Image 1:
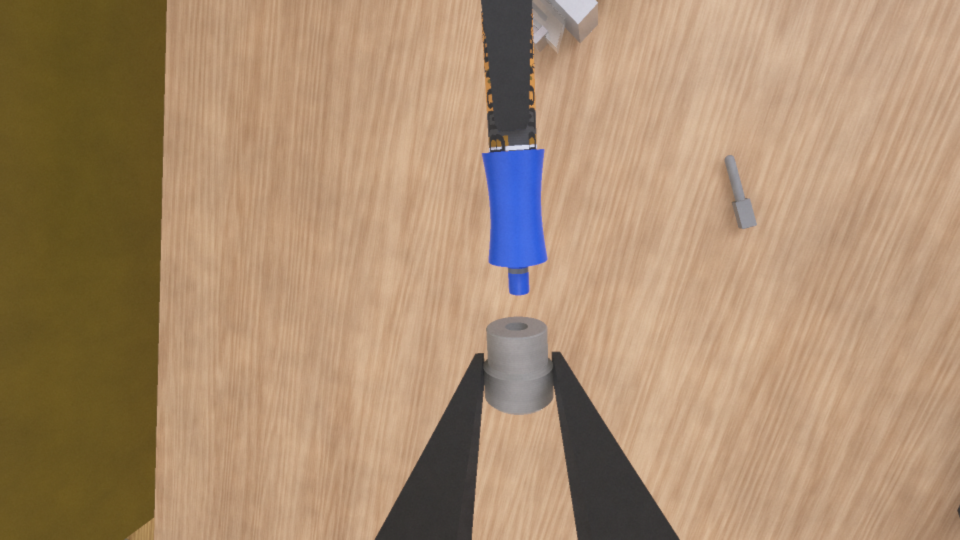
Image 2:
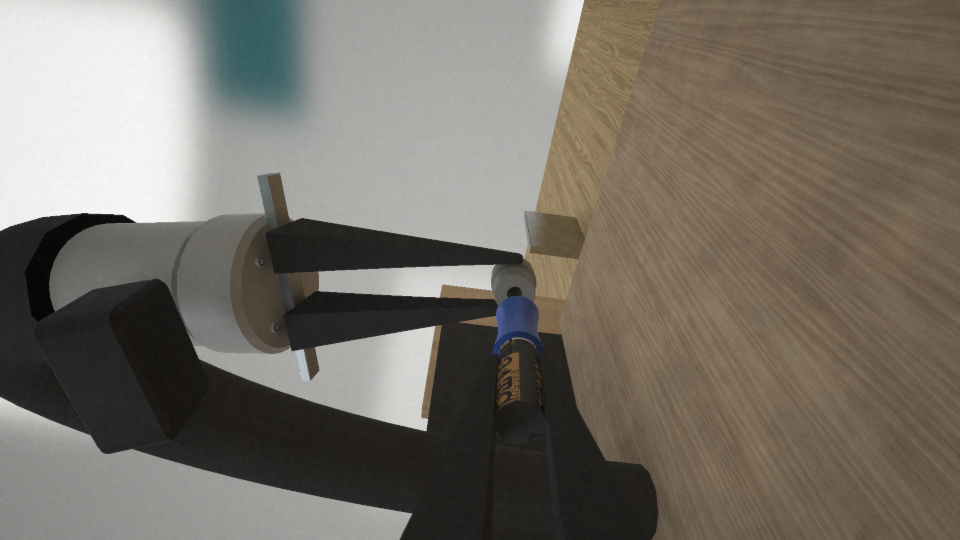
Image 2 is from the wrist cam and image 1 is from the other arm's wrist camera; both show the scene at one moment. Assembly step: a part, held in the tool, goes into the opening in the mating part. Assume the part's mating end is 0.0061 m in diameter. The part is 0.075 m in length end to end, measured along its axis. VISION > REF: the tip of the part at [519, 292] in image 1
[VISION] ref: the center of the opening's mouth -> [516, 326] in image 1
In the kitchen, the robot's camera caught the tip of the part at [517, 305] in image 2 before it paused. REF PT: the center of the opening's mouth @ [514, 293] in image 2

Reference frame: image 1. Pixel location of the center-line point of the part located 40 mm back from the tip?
[513, 153]
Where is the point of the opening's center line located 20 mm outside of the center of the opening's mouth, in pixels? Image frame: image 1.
[514, 261]
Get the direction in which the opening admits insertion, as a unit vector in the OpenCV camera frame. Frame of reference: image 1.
[0.05, 0.97, 0.22]
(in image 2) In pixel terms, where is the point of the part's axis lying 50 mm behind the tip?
[518, 370]
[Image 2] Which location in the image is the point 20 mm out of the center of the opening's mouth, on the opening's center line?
[516, 312]
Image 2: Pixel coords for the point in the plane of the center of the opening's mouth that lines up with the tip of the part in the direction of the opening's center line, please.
[516, 296]
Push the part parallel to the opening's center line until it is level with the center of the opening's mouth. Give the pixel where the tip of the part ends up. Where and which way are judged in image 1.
[520, 325]
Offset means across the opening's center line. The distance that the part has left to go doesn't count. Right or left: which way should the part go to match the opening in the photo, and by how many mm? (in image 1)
Left, 1.2 mm
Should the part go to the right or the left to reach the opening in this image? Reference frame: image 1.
The left
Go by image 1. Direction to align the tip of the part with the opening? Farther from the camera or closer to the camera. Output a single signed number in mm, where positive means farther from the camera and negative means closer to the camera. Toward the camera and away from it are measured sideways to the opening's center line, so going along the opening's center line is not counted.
-0.6
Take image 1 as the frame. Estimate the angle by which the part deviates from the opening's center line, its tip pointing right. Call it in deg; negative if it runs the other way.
1
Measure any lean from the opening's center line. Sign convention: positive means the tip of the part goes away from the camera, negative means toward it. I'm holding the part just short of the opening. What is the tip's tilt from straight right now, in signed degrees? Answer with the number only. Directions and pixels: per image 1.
2
